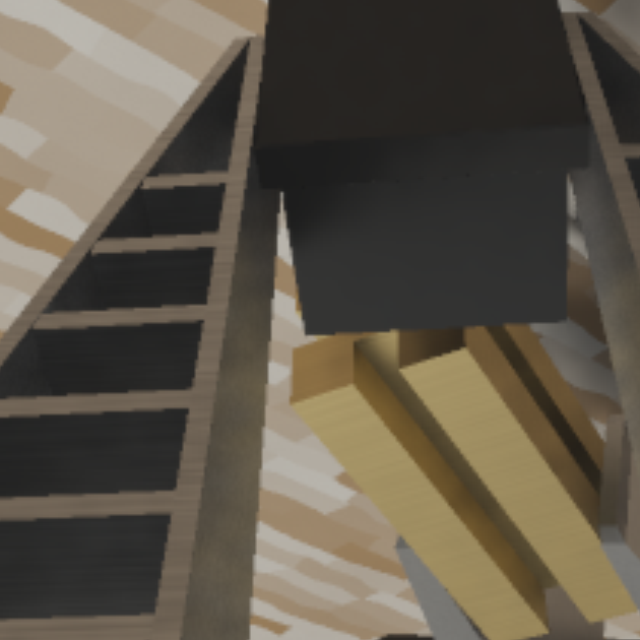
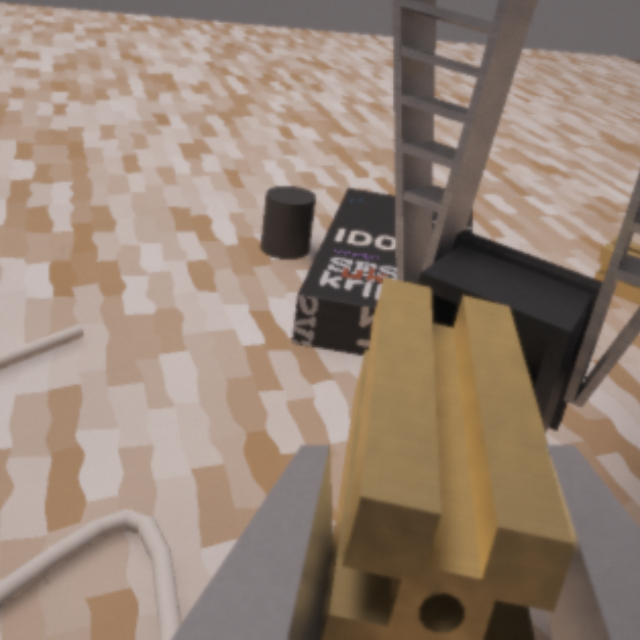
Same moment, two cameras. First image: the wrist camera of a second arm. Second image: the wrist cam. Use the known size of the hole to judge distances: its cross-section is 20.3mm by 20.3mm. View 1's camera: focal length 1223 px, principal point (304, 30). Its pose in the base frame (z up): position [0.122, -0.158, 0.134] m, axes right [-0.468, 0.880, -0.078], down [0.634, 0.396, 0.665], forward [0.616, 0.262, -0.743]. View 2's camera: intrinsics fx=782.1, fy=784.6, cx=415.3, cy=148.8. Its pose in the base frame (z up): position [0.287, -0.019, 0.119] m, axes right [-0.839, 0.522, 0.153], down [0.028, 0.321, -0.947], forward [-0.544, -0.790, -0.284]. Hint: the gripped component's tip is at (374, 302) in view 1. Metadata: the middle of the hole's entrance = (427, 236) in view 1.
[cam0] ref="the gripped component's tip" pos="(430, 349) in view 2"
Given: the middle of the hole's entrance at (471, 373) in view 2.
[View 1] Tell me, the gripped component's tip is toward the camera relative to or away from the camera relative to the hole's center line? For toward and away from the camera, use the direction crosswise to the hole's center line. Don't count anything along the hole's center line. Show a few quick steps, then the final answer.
View 1: tip at (374, 302), hole at (427, 236)
View 2: tip at (430, 349), hole at (471, 373)
Let g be the gap along the axis, d the offset away from view 1's camera, and s the offset to the right in view 1
s ≈ -6.3 mm
In view 1 it looks 6.7 mm out along the axis: 0.71 g - 0.7 d - 0.02 s = 6.7
In view 2 it looks 1.6 mm out along the axis: 0.47 g + 0.84 d - 0.28 s = 1.6
Solving: g = 5.8 mm, d = -3.5 mm
Answer: Toward
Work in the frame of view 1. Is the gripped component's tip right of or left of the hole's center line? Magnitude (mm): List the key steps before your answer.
Tip at (374, 302), hole at (427, 236)
Gap along the axis ≈ 5.8 mm
Pushed straight in, it lands at (370, 264)
Its miss has a component of 59.6 px left
Scale that way ≈ 9.41 px/mm
Offset = 59.6 / 9.41 = 6.3 mm
Answer: 6.3 mm left
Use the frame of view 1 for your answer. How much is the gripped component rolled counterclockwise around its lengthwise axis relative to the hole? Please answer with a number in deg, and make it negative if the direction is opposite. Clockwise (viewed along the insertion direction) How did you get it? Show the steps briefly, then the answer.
Across its tip, its midline runs from (294, 330) to (459, 273)
Matched to the hole, that would run from (293, 330) to (459, 272)
So it's rolled about 1° counterclockwise
Answer: +1
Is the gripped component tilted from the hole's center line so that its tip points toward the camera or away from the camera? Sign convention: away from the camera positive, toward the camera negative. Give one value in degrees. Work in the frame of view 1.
+1
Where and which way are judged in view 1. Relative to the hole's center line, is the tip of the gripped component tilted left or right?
Left
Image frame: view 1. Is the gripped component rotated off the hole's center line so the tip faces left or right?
Left
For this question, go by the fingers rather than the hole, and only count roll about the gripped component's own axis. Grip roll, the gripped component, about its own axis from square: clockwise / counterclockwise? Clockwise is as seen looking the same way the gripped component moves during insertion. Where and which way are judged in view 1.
Clockwise
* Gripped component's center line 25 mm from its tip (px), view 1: (470, 432)
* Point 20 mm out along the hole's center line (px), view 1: (436, 359)
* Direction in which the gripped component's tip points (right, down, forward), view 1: [-0.48, -0.73, -0.49]
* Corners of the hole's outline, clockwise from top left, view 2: (431, 293), (549, 341), (512, 454), (401, 402)
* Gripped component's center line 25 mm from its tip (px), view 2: (434, 441)
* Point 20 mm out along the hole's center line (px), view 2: (428, 425)
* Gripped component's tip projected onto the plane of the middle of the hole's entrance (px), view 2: (443, 338)
